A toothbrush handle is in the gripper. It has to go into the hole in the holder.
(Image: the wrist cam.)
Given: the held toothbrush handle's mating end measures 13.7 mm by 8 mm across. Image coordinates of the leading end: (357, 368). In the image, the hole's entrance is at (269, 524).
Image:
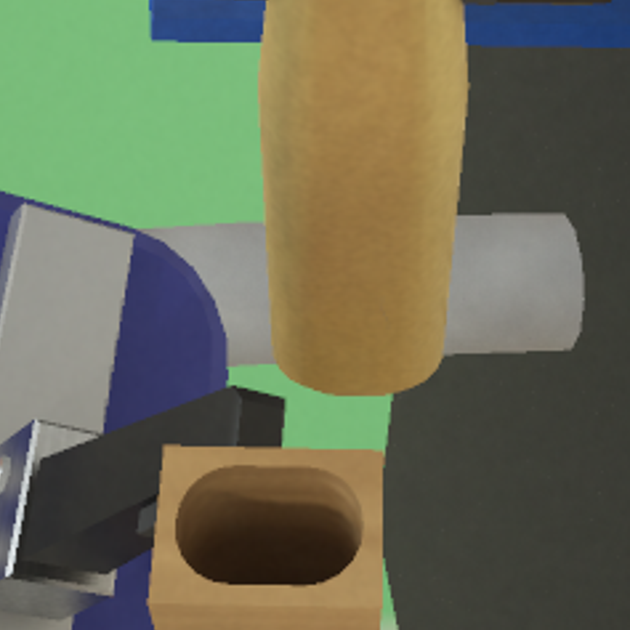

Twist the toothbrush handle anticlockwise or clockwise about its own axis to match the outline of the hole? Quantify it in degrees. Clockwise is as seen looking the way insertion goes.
0 deg

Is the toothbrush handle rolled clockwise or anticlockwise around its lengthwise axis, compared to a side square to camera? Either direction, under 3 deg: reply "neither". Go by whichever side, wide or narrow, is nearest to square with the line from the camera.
neither

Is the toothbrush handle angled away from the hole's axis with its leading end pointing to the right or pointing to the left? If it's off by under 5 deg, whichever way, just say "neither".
neither

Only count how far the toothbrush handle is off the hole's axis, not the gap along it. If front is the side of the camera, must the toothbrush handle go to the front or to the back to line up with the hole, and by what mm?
To the front, 11 mm.

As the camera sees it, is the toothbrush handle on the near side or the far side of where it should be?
the far side

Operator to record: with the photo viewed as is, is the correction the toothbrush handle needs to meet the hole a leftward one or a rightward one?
Leftward

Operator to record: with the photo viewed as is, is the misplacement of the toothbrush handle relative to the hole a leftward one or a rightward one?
Rightward

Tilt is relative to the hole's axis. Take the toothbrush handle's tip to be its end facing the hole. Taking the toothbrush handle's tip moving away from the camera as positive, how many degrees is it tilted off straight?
-5°

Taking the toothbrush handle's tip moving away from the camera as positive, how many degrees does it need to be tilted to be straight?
5°

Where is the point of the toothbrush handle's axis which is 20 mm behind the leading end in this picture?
(360, 227)

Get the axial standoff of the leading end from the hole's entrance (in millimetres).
5

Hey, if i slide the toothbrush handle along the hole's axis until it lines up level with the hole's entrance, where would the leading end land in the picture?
(356, 394)
